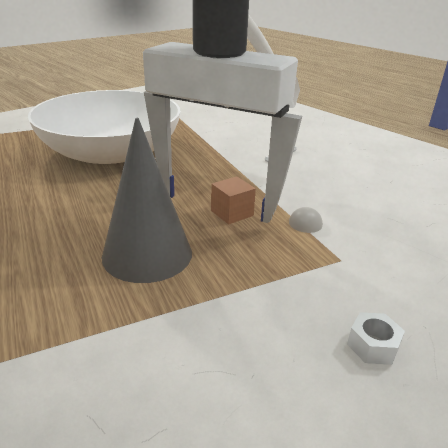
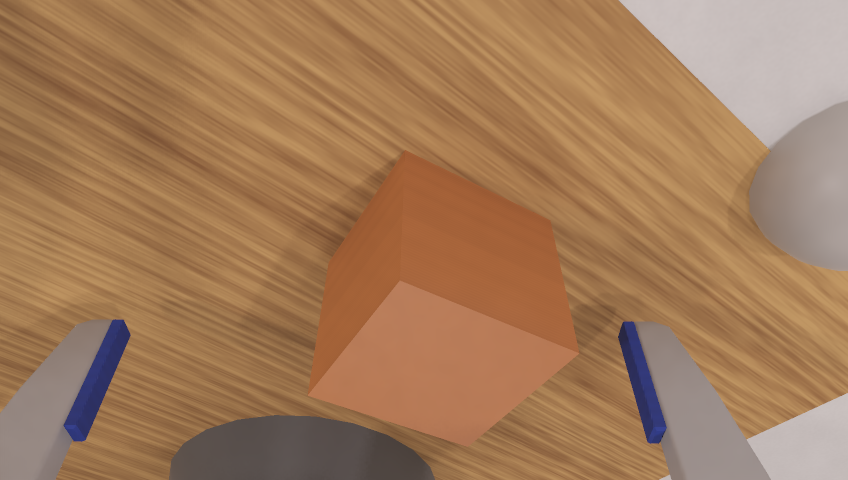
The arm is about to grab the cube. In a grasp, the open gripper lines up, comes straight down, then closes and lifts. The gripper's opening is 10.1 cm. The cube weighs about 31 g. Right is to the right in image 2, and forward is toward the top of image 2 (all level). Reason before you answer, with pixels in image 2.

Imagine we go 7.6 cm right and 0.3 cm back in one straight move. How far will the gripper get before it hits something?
Path of the gripper's tip: (374, 327) to (737, 337)
Height above the table: 1.0 cm to 1.0 cm
After 5.7 cm, a finger hits the cube at (398, 423).
Answer: About 5.7 cm
